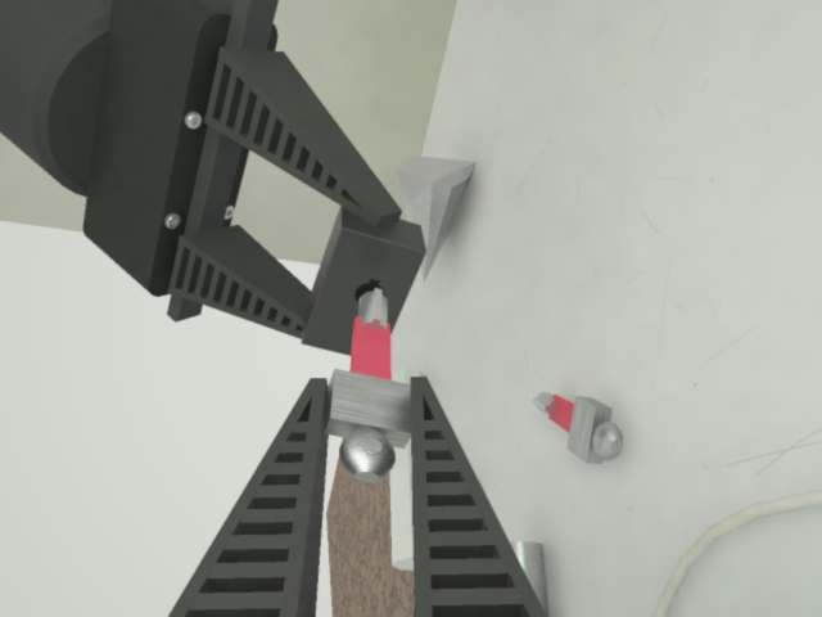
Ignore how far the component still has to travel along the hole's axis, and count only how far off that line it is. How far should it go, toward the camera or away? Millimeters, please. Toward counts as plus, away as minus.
-5.6 mm

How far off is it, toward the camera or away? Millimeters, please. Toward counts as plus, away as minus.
+5.6 mm

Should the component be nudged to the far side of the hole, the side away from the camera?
Yes

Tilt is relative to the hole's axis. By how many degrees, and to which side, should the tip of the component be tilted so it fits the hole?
3.9° to the left

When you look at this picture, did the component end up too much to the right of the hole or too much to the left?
right

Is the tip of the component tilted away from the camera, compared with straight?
No

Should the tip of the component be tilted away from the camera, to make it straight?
Yes

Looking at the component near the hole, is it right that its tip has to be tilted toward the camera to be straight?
No
